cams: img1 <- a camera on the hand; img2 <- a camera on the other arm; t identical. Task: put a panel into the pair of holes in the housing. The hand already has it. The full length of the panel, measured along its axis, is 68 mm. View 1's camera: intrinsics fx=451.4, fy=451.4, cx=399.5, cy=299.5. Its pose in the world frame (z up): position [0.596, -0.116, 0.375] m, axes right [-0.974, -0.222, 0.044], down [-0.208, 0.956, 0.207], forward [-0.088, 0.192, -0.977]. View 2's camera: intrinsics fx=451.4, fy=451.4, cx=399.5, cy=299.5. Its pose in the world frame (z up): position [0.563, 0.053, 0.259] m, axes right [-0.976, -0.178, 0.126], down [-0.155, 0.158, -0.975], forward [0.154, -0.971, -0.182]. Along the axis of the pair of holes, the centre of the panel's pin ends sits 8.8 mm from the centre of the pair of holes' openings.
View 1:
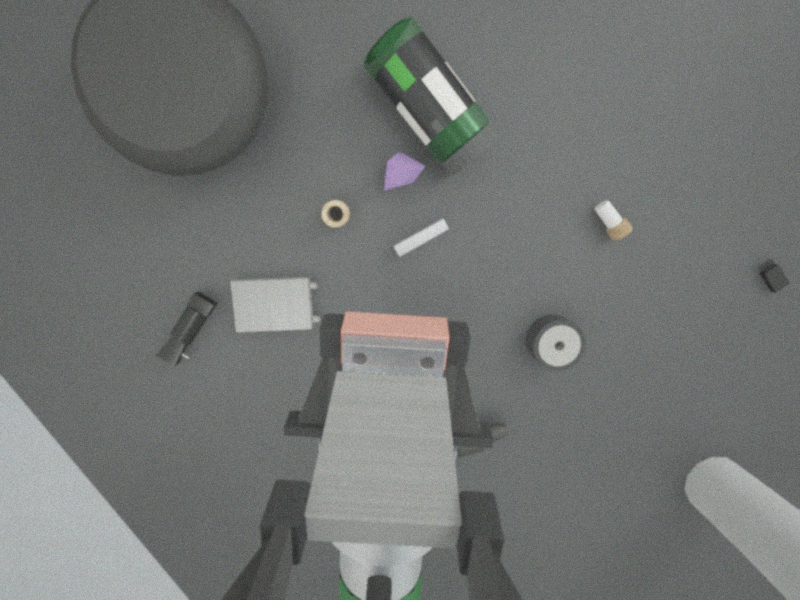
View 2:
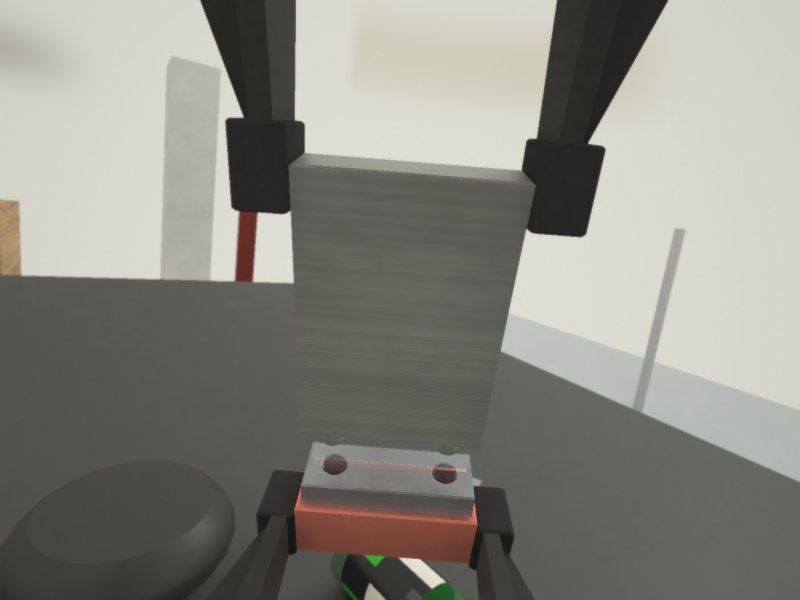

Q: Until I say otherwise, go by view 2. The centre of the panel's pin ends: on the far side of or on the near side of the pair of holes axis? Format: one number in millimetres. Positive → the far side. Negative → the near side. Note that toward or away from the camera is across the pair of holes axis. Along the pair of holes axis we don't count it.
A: 0
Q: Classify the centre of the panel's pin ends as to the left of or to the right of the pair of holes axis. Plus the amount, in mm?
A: 0 mm
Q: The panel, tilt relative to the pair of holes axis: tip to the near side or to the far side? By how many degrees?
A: 0°
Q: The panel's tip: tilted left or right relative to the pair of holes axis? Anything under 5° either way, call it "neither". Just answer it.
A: neither
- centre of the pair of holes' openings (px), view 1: [393, 361]
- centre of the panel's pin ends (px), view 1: [391, 374]
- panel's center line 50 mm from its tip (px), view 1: [385, 477]
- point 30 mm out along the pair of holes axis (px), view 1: [390, 411]
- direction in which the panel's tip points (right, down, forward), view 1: [0.02, -0.49, 0.87]
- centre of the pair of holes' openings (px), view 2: [389, 468]
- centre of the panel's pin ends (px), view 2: [389, 444]
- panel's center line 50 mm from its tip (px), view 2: [404, 260]
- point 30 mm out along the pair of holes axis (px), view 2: [396, 376]
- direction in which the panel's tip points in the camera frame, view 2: [-0.07, 0.88, 0.47]
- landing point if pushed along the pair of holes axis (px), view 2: [387, 469]
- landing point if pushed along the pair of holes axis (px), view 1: [392, 361]
